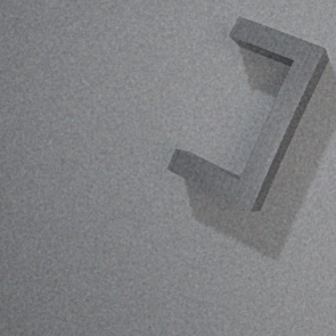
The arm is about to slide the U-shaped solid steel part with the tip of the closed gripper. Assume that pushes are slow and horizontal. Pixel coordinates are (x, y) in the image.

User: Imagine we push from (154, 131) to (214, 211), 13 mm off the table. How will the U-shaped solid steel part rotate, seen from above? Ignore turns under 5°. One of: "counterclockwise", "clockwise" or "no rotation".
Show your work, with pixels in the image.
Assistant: In the image, it goes mostly down.
The center of mass is at (259, 117).
The push's line passes left of the center of mass.
Pushing down, left of the center of mass, turns it counterclockwise.
Answer: counterclockwise
